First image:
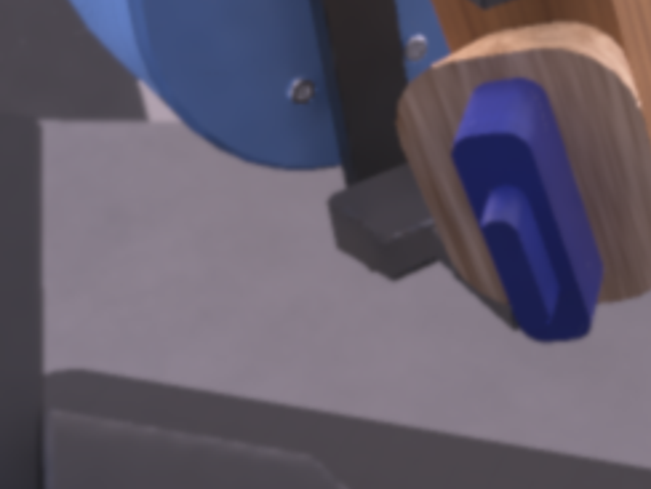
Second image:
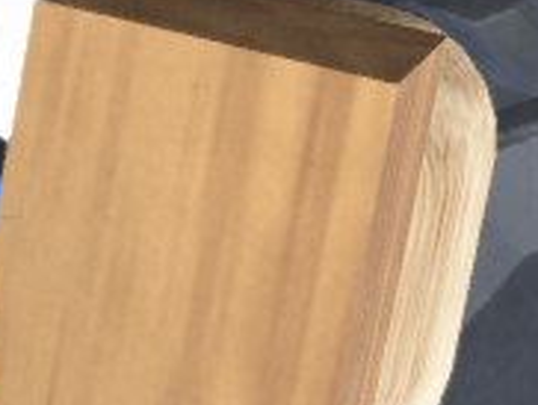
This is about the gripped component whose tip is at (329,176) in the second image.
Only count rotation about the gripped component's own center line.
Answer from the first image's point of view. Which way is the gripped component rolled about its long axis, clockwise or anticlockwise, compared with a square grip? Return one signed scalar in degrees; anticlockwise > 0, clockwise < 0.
13
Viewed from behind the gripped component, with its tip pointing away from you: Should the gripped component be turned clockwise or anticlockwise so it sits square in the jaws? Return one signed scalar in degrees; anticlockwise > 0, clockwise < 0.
13
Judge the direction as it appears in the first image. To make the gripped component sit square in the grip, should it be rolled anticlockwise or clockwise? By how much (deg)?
13 deg clockwise
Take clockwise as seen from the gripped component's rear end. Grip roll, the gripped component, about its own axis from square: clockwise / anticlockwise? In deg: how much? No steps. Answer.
13 deg clockwise
